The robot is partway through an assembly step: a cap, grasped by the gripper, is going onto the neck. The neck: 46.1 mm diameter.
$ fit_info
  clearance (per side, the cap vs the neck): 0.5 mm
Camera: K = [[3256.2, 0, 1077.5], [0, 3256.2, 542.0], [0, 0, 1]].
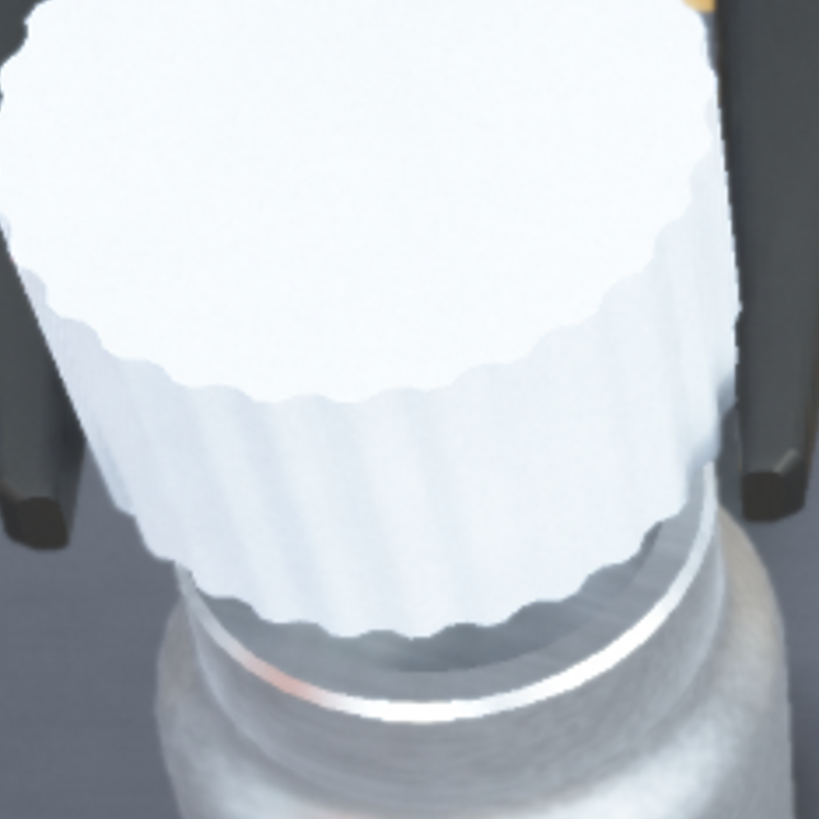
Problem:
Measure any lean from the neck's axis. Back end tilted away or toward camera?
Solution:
toward
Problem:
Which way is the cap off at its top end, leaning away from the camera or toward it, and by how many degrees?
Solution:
Toward the camera, 6°
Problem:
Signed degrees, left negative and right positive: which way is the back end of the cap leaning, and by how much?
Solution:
-3°
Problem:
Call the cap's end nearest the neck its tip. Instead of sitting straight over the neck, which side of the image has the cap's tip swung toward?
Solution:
Right
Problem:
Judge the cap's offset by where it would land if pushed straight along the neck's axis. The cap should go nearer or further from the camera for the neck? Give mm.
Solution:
Further, 1.4 mm.
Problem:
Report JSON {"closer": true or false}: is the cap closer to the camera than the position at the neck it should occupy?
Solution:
{"closer": true}
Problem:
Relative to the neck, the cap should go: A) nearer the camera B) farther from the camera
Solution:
B
